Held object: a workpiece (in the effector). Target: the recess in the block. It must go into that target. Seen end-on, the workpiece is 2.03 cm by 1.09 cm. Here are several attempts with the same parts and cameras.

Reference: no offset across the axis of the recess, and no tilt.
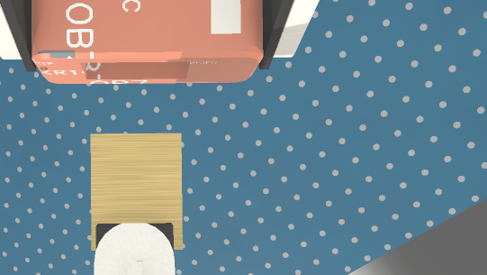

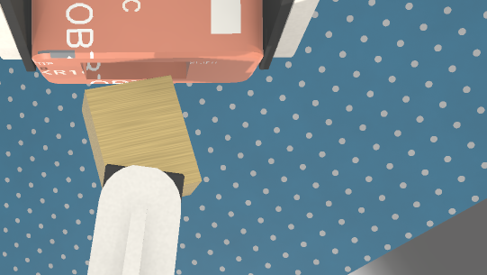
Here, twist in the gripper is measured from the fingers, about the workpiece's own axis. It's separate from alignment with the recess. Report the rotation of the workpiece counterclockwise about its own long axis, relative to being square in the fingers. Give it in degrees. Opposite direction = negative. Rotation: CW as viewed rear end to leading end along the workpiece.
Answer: -13

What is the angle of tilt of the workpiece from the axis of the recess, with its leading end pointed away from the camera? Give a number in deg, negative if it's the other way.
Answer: 11

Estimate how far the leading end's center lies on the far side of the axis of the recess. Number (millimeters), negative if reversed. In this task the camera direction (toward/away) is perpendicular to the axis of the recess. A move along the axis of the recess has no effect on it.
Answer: 1.3
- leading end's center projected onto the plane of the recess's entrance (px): [125, 72]

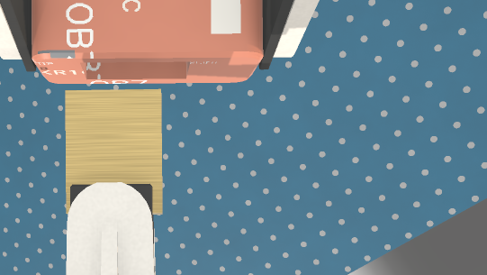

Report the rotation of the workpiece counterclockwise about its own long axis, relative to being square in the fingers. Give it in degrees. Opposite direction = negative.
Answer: 0

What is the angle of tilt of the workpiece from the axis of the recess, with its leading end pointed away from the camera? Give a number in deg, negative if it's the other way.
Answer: 0

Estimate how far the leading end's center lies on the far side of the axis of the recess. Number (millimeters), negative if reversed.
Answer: -7.8
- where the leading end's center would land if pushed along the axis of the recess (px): [114, 61]

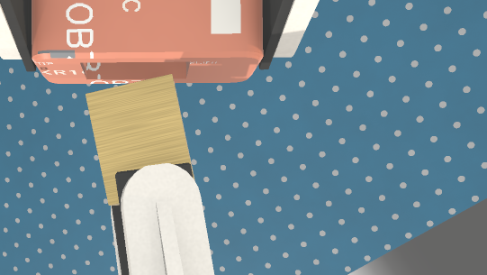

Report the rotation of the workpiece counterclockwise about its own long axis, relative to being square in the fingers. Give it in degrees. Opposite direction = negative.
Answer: 15

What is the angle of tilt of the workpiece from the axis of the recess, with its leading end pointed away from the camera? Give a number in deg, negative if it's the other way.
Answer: -1

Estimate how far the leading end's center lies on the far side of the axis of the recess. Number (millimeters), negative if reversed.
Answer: 2.1
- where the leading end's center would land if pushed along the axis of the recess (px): [131, 73]

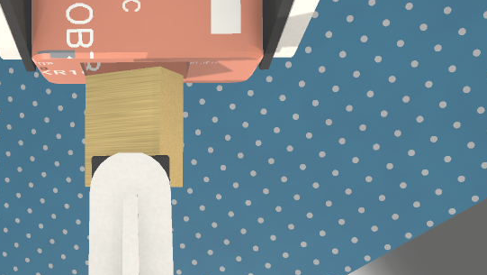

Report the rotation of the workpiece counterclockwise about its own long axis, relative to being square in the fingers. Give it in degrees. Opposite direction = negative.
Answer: 31

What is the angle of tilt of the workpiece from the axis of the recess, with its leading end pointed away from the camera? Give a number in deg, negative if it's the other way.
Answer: -3

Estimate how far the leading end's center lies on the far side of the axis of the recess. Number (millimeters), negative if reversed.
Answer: 1.2
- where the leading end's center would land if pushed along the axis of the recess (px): [134, 72]

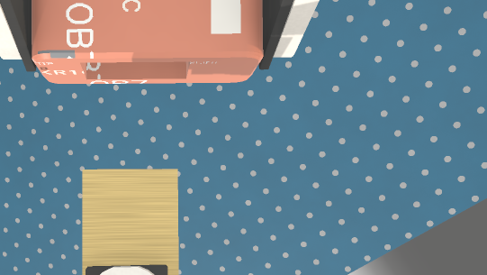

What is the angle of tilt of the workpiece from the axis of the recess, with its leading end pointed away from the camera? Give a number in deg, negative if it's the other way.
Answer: 2

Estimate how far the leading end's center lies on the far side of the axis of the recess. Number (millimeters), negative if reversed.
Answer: -6.6
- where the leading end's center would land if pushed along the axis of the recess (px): [129, 63]

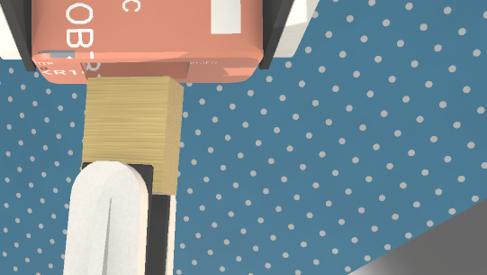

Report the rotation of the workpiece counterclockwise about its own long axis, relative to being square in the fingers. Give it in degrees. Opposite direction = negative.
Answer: 0

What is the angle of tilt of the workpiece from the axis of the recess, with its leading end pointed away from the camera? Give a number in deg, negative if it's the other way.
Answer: -1

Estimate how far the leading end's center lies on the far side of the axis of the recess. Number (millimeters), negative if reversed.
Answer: 2.9
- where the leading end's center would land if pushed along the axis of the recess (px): [136, 74]

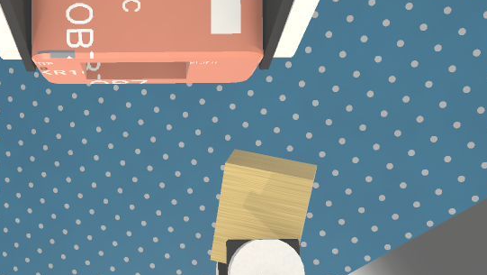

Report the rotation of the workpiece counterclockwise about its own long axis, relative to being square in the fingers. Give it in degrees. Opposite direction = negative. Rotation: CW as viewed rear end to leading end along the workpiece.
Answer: 16

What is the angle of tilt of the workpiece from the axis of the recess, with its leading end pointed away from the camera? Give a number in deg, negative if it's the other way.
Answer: -27

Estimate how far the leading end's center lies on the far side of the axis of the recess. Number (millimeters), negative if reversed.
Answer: 5.2
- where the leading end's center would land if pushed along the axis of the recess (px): [270, 72]
